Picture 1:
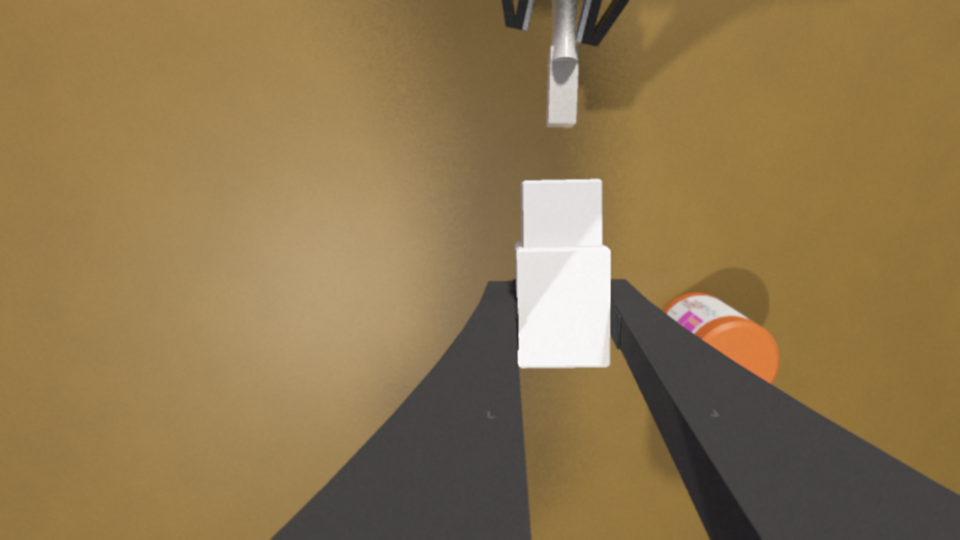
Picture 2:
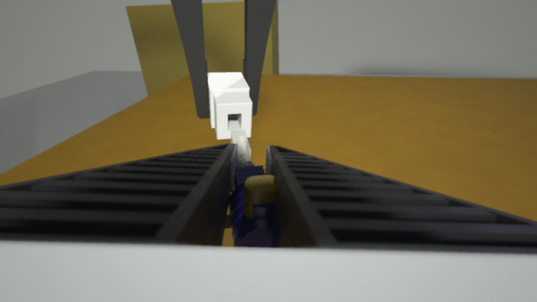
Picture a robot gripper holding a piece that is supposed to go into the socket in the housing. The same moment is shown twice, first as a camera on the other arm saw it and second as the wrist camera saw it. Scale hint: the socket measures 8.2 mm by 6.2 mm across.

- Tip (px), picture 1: [560, 125]
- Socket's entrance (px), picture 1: [558, 181]
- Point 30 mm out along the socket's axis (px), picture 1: [557, 38]
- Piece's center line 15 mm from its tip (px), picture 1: [563, 54]
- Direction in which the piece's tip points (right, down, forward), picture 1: [-0.02, 0.99, 0.12]
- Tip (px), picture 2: [237, 137]
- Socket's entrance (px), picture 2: [234, 122]
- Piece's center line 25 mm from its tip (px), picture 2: [246, 174]
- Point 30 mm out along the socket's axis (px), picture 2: [247, 159]
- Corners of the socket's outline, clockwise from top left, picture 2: [227, 114], [241, 113], [241, 129], [227, 130]
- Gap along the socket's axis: 12.0 mm
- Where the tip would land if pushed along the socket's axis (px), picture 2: [233, 124]
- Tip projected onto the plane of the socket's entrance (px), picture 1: [560, 181]
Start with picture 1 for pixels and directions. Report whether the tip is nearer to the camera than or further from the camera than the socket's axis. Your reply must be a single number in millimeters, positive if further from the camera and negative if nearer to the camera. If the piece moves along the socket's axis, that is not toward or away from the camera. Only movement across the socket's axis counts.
1.2
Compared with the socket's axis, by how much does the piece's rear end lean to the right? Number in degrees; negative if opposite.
2
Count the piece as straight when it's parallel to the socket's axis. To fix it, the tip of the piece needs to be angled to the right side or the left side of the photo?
It needs to be angled to the right side.
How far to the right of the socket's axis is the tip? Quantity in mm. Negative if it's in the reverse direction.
0.5
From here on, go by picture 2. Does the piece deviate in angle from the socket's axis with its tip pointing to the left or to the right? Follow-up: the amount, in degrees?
2° right
